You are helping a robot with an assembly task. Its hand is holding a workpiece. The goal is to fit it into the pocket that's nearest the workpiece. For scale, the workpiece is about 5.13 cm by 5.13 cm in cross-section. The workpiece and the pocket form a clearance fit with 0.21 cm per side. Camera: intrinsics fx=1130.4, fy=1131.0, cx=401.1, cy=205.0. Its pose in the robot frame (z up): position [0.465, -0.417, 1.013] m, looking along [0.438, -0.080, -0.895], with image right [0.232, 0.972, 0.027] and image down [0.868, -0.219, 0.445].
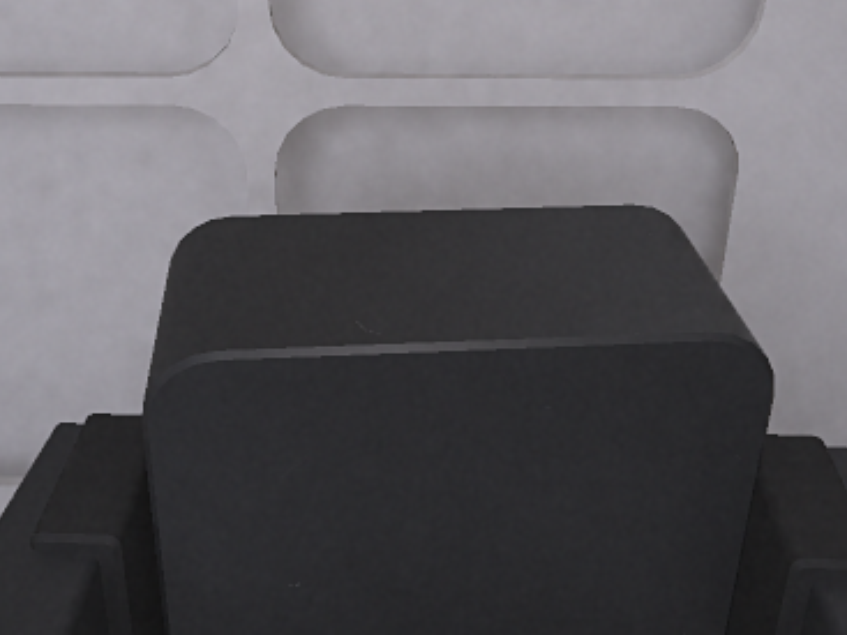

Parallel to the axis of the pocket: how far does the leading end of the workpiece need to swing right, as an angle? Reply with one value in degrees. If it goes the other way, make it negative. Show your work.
Leading end at (428, 423)
20 mm back along its center line: (452, 560)
If it were straight, that would be at (438, 560)
The difference has a component of 13.6 px right
At about 11.06 px/mm, that's 13.6 / 11.06 = 1.2 mm
Its rear end leans asin(1.2 / 20) = 3° that way, so its leading end points left
=> 3
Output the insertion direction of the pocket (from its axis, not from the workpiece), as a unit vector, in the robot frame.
[0.00, 0.00, -1.00]
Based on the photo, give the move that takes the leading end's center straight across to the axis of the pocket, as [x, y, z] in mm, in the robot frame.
[4.1, 9.6, 0.0]
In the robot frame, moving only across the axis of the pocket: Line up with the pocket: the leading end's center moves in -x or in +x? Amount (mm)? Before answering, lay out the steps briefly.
Move right ≈ 9.9 mm, along [0.09, 1.00, 0.00]
Move away from the camera ≈ 3.2 mm, along [1.00, -0.09, 0.00]
x: 9.9 × 0.09 + 3.2 × 1.0 = 4.1 mm
=> +x, 4.1 mm
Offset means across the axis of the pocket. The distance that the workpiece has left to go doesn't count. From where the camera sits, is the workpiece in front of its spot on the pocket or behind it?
in front
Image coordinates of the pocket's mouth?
(499, 310)
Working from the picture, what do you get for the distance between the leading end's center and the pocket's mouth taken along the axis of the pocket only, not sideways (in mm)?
25.4 mm
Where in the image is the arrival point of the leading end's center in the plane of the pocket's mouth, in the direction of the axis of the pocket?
(418, 299)
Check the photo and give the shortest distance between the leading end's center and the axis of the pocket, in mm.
10.5 mm
